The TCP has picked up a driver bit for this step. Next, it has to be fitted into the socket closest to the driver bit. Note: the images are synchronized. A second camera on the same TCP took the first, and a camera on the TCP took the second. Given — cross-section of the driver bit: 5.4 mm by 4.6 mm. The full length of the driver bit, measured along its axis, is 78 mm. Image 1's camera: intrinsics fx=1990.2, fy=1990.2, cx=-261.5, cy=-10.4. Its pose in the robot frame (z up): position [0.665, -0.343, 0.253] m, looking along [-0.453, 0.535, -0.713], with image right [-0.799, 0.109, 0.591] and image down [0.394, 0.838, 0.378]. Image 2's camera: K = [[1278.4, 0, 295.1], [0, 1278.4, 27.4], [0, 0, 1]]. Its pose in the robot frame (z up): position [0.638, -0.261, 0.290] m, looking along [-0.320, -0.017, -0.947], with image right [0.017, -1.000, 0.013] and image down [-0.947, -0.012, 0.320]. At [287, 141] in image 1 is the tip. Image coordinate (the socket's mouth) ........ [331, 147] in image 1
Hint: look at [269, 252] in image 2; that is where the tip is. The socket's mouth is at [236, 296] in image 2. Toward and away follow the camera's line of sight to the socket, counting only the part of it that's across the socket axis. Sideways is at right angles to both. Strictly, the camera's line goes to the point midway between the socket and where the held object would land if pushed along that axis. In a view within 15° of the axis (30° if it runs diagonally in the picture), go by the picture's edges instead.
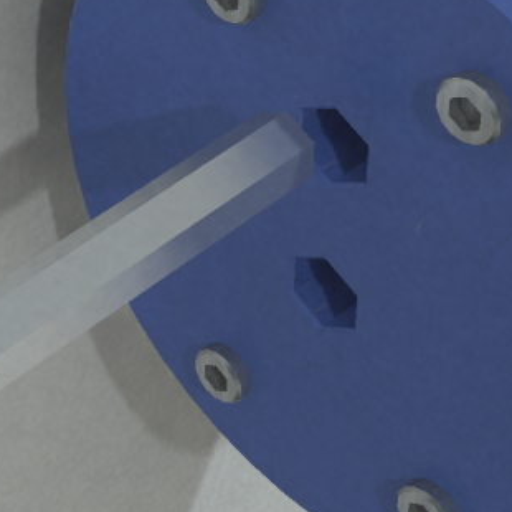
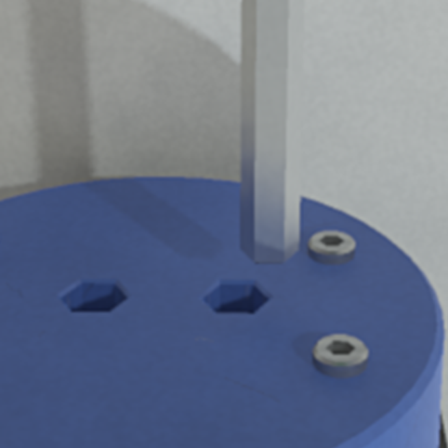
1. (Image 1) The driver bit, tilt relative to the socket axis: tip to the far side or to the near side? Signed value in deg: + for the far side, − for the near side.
1

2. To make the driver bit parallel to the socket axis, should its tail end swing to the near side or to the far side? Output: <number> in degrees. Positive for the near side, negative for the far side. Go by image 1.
-1

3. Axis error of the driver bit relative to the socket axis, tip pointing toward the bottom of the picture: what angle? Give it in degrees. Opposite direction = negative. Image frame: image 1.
-1

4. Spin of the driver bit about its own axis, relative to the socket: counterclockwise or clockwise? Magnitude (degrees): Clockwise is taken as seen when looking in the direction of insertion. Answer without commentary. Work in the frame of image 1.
0°

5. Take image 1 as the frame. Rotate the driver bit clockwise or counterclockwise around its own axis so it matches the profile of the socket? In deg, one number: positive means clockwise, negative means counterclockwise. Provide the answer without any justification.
0

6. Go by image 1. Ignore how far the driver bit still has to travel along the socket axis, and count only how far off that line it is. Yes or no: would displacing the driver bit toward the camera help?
No

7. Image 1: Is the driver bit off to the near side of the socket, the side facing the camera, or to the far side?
near
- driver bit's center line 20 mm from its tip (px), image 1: [71, 286]
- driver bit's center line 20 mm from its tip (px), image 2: [272, 48]
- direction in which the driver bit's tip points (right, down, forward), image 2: [-0.02, 0.94, 0.34]
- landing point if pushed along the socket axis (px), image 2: [268, 296]
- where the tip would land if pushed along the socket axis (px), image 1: [334, 112]
